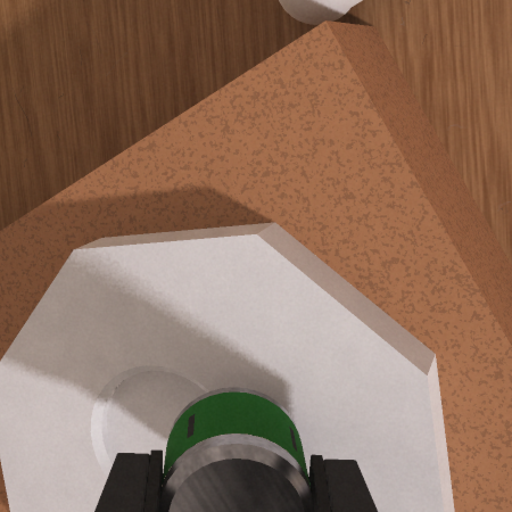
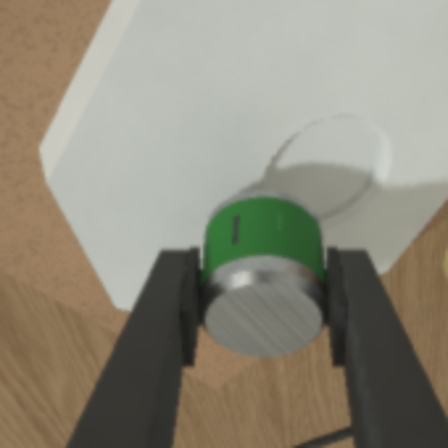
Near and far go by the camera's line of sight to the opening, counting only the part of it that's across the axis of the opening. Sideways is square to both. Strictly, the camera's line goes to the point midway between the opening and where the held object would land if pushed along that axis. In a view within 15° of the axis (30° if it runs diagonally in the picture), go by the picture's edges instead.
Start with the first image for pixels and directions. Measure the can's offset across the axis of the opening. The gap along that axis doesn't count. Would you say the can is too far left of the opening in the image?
No
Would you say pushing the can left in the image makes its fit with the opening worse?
No
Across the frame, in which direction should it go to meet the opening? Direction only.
left
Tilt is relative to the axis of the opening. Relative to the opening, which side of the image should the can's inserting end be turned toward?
Right
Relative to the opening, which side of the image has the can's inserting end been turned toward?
Left
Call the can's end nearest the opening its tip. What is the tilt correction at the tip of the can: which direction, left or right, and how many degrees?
Right, 17°
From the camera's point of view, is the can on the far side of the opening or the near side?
The near side
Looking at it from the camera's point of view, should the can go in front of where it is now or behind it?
behind
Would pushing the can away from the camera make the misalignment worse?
No
